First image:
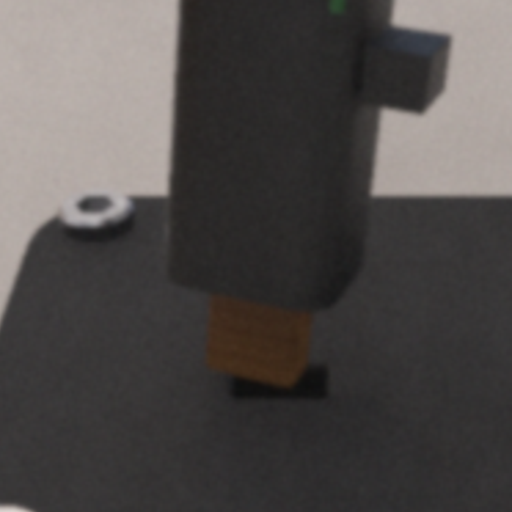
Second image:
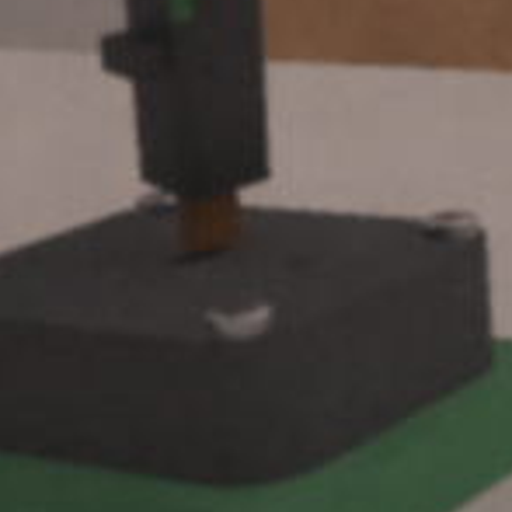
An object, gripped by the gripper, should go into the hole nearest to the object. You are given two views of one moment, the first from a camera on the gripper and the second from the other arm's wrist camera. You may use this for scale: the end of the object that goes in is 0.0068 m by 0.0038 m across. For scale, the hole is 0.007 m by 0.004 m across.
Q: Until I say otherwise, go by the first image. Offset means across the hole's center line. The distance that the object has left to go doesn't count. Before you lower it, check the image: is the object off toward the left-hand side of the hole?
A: Yes

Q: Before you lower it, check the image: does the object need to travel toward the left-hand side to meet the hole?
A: No

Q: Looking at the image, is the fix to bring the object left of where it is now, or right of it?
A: The fix is to bring it right.

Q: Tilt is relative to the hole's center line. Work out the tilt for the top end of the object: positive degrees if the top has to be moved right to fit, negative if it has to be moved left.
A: -6°

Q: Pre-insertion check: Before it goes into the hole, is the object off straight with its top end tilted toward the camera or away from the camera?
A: Its top end is tilted 7° away from the camera.

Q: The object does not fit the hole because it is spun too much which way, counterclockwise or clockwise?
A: clockwise
